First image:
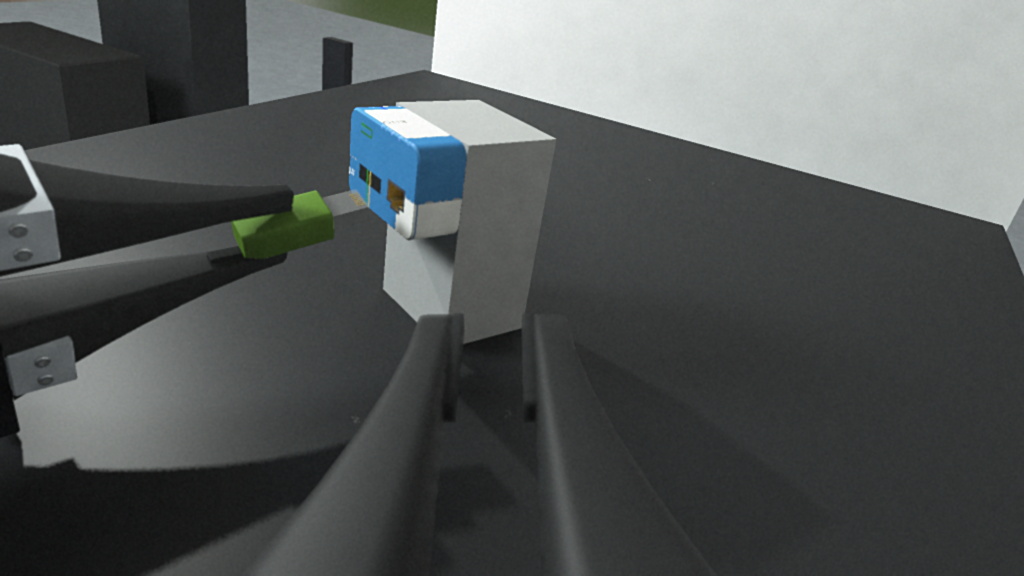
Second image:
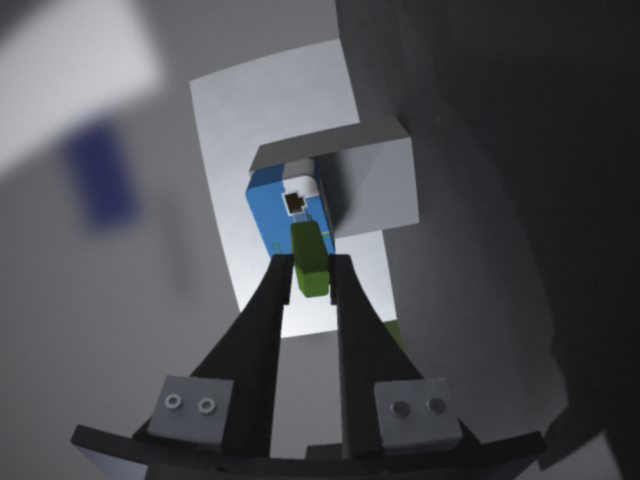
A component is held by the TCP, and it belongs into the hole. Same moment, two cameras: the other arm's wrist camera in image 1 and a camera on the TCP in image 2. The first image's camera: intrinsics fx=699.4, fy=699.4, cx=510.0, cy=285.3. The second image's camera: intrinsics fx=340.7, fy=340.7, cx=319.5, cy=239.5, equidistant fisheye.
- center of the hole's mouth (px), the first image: (395, 195)
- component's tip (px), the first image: (363, 204)
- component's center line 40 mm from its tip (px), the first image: (259, 232)
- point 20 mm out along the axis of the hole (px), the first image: (348, 201)
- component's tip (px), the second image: (299, 218)
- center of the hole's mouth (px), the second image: (293, 203)
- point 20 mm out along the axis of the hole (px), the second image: (291, 224)
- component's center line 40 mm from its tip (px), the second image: (313, 272)
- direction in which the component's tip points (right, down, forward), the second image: [-0.18, -0.58, 0.79]
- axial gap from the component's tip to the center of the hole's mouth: 12.5 mm
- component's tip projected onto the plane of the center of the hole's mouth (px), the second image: (300, 206)
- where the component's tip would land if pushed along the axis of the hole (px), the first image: (392, 200)
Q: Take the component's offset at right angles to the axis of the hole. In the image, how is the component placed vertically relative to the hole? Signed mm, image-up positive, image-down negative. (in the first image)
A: -1.9 mm
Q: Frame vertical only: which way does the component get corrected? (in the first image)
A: Toward the top
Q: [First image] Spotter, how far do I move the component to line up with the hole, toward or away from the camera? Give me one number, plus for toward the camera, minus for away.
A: +3.7 mm
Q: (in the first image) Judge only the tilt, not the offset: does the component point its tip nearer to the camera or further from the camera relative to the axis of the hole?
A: nearer
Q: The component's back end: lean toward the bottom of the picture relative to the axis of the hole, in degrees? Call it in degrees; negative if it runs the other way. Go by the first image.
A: +8
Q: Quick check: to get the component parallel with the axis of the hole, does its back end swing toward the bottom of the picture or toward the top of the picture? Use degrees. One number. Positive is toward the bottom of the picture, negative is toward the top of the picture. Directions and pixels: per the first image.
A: -8
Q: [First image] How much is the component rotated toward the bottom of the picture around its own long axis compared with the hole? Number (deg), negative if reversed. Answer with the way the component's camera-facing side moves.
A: +14
